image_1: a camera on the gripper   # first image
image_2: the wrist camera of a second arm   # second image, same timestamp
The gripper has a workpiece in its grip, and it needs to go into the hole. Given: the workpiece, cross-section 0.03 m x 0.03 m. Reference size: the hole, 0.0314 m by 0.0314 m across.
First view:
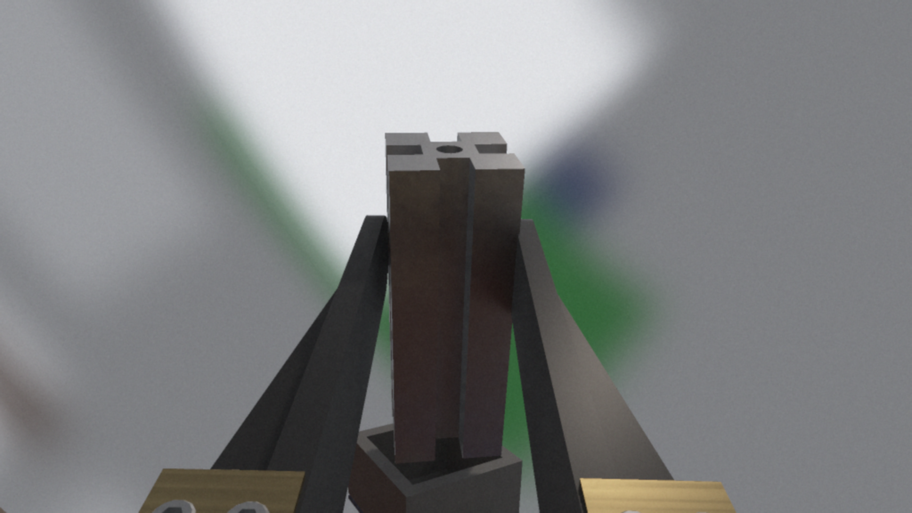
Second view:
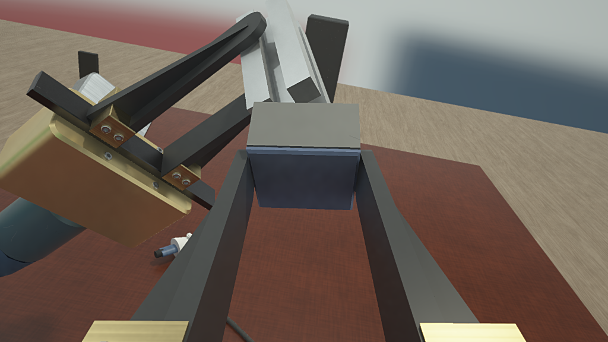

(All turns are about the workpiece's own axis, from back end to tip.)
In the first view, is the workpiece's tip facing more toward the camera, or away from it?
Away
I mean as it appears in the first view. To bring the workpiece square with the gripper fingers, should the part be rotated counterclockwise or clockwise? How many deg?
Clockwise, 8°
